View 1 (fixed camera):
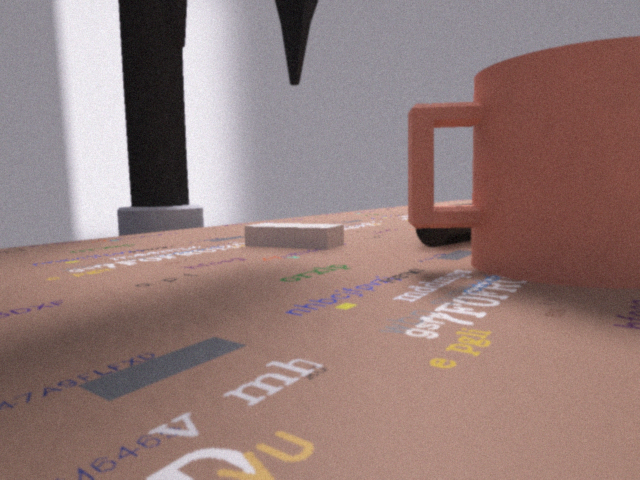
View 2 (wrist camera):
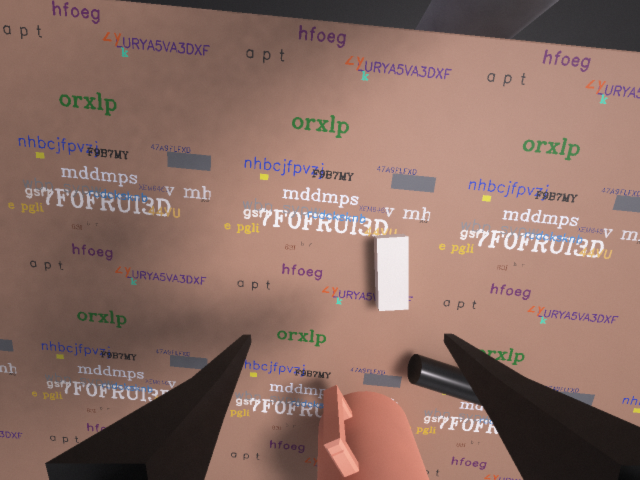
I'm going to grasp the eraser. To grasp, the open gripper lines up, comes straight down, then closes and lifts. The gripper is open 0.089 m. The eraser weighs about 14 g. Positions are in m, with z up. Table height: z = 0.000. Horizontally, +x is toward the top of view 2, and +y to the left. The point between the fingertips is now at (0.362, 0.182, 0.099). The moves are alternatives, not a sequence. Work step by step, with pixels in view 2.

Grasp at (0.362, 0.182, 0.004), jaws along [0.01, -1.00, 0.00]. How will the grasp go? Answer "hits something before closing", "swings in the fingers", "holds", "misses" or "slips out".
Open fingertips: (282, 274) and (392, 273)
Their height above the table: 0.004 m
Way in: a finger hits the eraser at (395, 274).
Answer: hits something before closing

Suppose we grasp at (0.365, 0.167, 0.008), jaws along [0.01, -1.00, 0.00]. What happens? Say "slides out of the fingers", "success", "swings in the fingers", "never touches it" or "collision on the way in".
Open fingertips: (299, 272) and (412, 271)
Their height above the table: 0.008 m
Way in: clear.
The fingers overlap it by 0.005 m from their tips.
Width at the pads: 0.023 m
Once gripped, the pads press on it head-on.
Weight: about 14 g
Center of mass: (391, 272), 0.001 m horizontally from the middle of where it's gripped
The pads can hold that.
Answer: success

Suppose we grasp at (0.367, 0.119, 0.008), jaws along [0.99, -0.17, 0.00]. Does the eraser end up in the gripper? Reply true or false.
Open fingertips: (403, 321) and (430, 214)
Their height above the table: 0.008 m
Way in: clear.
The fingers overlap it by 0.005 m from their tips.
They only catch its edge, so the first finger pushes it aside.
Answer: false
